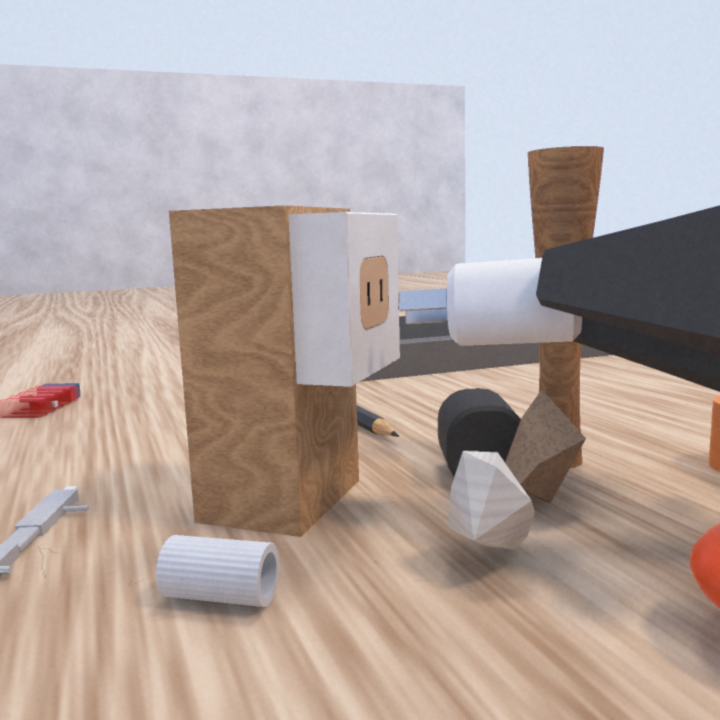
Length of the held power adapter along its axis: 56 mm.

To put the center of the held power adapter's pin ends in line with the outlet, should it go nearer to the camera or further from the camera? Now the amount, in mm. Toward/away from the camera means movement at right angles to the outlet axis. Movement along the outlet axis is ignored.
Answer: 0 mm
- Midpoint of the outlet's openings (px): x=375, y=292
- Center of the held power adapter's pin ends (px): x=402, y=308
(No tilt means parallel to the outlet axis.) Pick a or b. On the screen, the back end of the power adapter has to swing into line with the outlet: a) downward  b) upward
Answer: a
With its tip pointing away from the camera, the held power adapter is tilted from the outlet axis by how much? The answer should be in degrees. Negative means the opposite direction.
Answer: -6
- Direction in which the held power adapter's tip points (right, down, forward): [-0.97, 0.03, 0.25]
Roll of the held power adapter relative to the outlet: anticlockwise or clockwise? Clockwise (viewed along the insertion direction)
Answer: Clockwise
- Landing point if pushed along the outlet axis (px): x=375, y=307
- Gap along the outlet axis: 9 mm
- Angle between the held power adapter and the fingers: 14°
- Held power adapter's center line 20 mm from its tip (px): x=463, y=304
